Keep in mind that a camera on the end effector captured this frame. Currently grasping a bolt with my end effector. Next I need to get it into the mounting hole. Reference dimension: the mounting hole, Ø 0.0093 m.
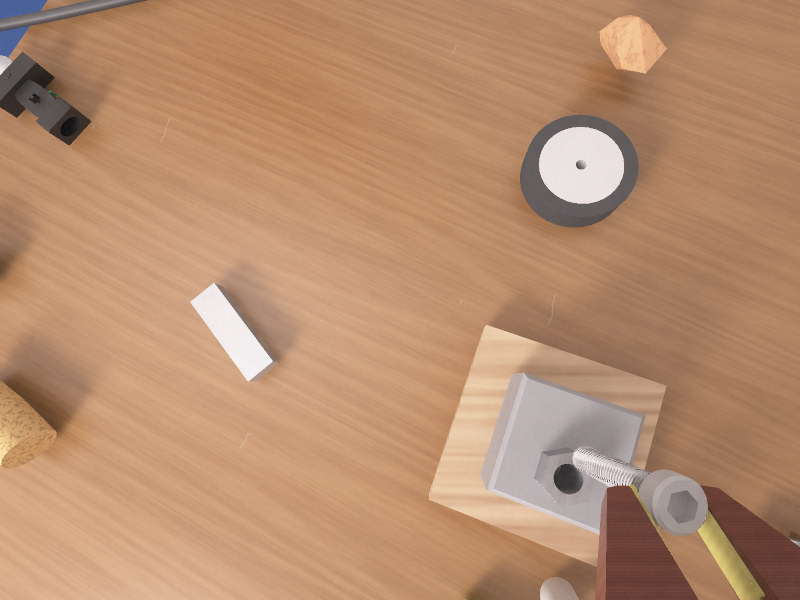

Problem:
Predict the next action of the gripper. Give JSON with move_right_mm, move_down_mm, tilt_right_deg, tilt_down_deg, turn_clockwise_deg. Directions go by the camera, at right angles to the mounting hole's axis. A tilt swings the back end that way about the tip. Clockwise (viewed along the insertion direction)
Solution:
{"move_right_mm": -3.6, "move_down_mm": 7.4, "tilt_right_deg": -9, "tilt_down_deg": -4, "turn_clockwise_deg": 0}
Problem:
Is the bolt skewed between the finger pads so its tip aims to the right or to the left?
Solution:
left
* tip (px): (584,458)
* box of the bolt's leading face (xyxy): [572, 445, 596, 471]
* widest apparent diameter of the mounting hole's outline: 31 px
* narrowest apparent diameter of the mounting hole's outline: 29 px
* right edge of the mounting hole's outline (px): (583,479)
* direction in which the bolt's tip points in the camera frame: [-0.07, 0.12, 0.99]
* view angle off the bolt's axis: 28°
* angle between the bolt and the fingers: 36°
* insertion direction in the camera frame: [0.09, 0.18, 0.98]
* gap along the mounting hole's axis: 6 mm
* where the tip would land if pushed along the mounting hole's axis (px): (578,455)
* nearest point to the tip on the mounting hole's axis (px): (574,483)
